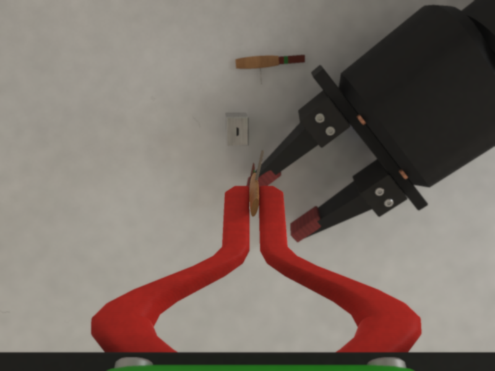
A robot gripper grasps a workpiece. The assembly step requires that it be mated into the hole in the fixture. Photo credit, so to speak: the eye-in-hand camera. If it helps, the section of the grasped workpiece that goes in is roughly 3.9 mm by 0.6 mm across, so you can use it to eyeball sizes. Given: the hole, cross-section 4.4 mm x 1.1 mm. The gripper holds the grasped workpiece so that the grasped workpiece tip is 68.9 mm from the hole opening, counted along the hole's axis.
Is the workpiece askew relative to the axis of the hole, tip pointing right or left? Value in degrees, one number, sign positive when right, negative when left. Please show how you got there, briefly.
Tip at (252, 168)
30 mm back along its center line: (254, 198)
If it were straight, that would be at (263, 199)
The difference has a component of 9.1 px left
At about 4.02 px/mm, that's 9.1 / 4.02 = 2.3 mm
Its back end leans asin(2.3 / 30) = 4° that way, so its tip points right
Final answer: 4
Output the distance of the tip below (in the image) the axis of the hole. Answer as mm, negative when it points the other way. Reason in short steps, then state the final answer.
Tip at (252, 168), hole at (237, 131)
Gap along the axis ≈ 68.9 mm
Pushed straight in, it lands at (240, 132)
Its miss has a component of 0.4 px toward the bottom of the picture
Scale that way ≈ 2.0 px/mm
Offset = 0.4 / 2.0 = 0.2 mm
Final answer: 0.2
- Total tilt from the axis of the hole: 4°
